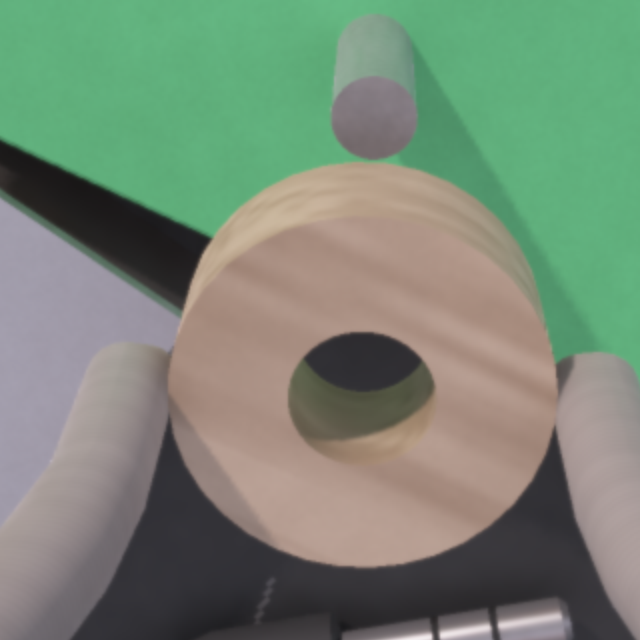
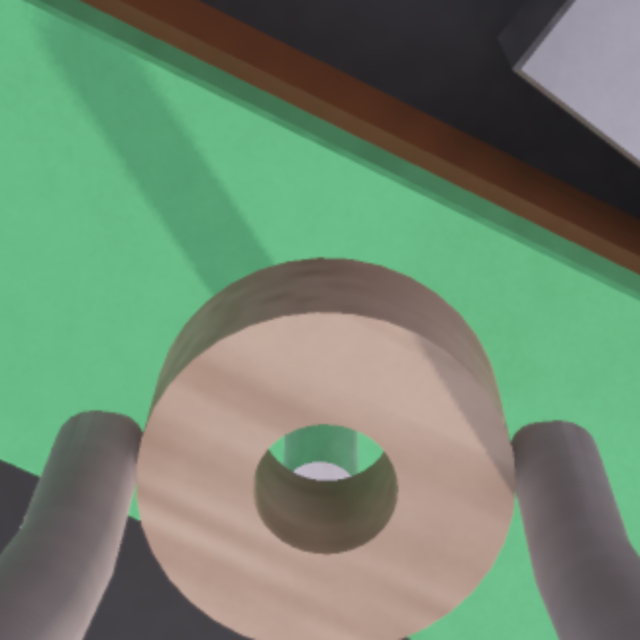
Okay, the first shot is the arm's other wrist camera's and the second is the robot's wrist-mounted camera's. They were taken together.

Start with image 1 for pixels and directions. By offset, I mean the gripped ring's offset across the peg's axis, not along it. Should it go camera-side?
Yes.
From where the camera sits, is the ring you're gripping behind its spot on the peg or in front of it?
Behind
